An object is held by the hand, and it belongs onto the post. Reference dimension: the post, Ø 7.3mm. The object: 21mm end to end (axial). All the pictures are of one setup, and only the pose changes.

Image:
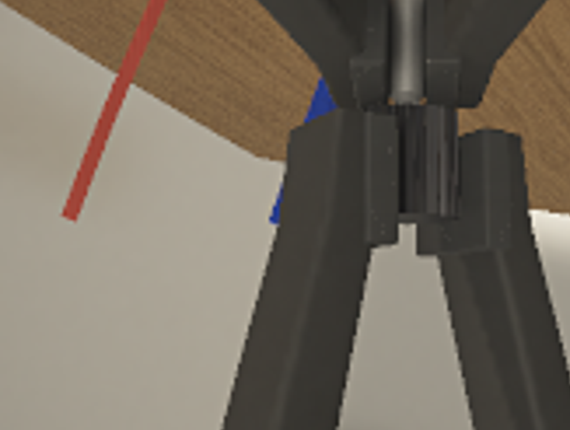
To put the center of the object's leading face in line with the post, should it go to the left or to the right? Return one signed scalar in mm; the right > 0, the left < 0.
0.0
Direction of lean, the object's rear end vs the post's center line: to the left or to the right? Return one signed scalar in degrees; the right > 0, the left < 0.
0
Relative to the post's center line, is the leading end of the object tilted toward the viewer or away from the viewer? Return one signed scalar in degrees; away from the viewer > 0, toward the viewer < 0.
0

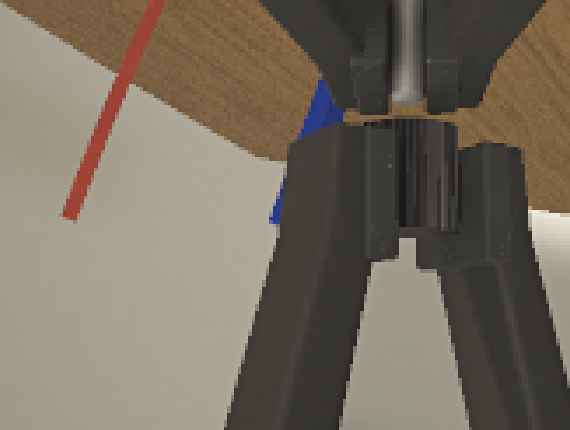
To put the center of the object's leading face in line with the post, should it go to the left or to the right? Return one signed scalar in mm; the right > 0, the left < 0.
0.0
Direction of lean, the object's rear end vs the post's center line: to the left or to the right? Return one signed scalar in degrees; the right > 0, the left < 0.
0
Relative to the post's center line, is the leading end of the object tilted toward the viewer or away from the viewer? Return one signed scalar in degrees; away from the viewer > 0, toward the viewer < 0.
0

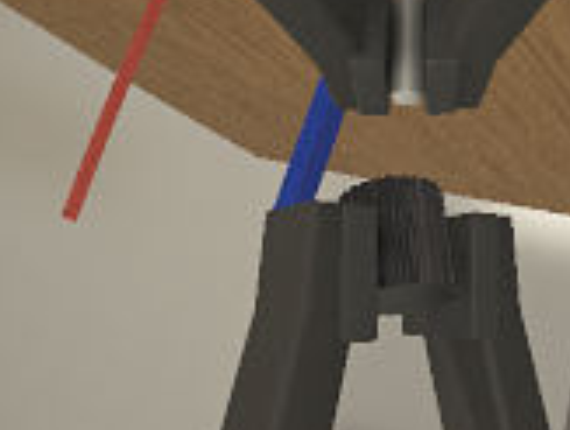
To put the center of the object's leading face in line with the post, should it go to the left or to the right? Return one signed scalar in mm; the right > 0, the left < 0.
3.4
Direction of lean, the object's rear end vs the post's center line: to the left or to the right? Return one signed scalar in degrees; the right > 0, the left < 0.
6
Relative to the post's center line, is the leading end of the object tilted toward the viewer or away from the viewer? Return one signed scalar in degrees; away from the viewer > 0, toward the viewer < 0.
15

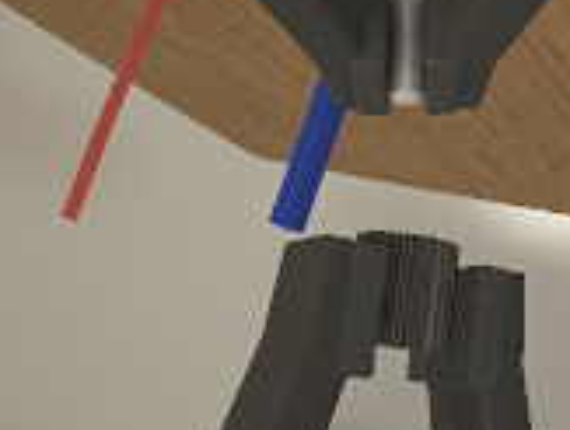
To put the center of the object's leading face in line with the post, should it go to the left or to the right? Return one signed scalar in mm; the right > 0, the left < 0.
0.0
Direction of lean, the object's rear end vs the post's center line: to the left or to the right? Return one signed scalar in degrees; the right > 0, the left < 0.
-7
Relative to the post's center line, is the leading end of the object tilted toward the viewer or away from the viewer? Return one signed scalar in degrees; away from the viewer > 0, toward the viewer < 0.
4
